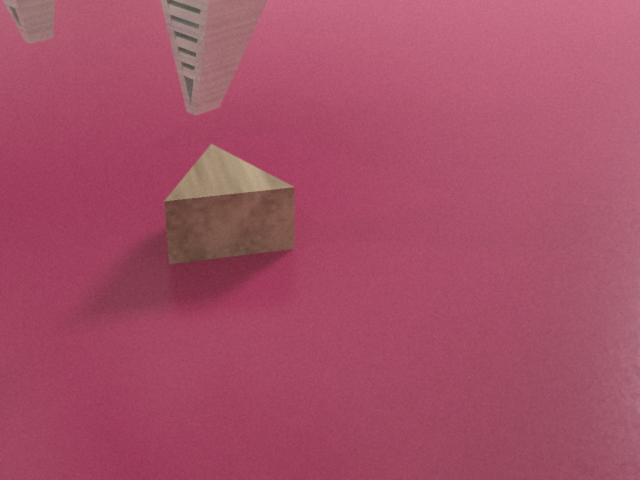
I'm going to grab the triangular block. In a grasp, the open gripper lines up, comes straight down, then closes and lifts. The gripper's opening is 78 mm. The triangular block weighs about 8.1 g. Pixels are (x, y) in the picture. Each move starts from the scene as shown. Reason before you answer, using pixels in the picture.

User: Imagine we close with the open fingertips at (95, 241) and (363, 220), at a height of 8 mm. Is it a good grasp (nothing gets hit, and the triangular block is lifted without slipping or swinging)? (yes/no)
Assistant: Way in: clear.
The fingers overlap it by 12 mm from their tips.
Width at the pads: 36 mm
Once gripped, the pads press on it head-on.
Weight: about 8.1 g
Center of mass: (225, 207), 11 mm horizontally from the middle of where it's gripped
The pads can hold that.
Answer: yes

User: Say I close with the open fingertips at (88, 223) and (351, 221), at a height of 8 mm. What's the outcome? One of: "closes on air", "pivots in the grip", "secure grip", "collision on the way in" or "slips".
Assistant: Way in: clear.
The fingers overlap it by 13 mm from their tips.
Width at the pads: 35 mm
Once gripped, the pads press on it about 10° from head-on.
Weight: about 8.1 g
Center of mass: (225, 207), 7 mm horizontally from the middle of where it's gripped
The pads can hold that.
Answer: secure grip

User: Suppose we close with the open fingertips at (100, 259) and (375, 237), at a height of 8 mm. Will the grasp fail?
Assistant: Way in: clear.
Between the pads: nothing. They close 3 mm to the side of it.
Answer: Yes
